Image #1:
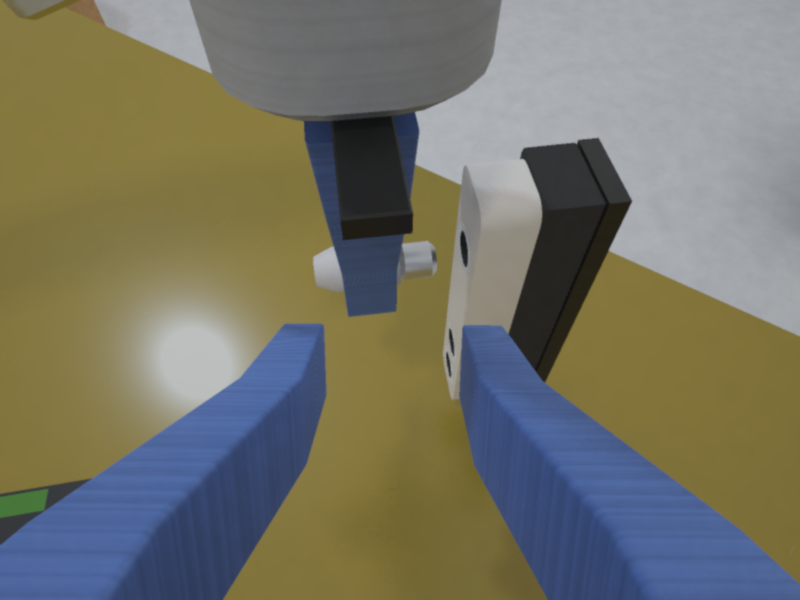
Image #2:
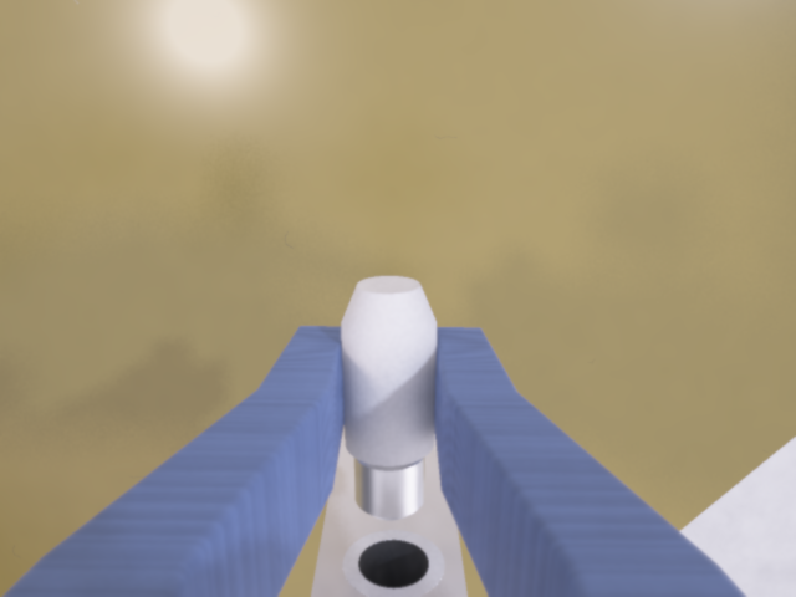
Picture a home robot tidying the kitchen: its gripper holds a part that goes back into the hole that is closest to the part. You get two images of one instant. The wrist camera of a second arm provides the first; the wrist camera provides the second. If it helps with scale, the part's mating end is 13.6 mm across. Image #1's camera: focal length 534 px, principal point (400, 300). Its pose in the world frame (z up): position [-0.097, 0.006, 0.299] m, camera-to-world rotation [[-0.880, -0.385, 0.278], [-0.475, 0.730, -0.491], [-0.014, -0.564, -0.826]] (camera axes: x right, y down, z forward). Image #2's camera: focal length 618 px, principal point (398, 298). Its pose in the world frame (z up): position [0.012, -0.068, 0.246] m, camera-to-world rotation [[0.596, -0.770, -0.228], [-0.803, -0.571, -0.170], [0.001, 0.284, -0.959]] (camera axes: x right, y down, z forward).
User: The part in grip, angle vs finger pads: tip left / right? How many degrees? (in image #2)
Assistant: Right, 0.6 deg
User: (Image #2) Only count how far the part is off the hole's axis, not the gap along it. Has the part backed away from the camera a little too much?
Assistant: Yes
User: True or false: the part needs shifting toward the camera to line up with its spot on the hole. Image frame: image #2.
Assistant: True
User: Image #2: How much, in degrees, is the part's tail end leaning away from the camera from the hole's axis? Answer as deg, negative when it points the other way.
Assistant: -1.3
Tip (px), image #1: (434, 258)
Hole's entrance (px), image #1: (464, 248)
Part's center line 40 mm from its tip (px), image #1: (327, 270)
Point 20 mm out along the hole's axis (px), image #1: (411, 255)
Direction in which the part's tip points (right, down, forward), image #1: [0.99, -0.11, 0.09]
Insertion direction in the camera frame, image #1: [0.99, -0.12, 0.06]
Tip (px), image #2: (390, 504)
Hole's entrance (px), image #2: (393, 562)
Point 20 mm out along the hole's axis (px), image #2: (394, 472)
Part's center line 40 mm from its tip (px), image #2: (388, 309)
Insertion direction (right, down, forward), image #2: [-0.01, 0.96, 0.28]
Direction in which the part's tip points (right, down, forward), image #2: [0.00, 0.95, 0.31]
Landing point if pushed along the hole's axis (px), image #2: (389, 553)
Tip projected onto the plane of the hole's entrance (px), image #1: (463, 255)
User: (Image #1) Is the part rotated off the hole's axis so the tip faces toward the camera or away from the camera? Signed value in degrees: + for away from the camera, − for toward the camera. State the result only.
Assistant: 1.4
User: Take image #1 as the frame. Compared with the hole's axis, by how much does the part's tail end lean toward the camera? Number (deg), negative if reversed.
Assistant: 1.4
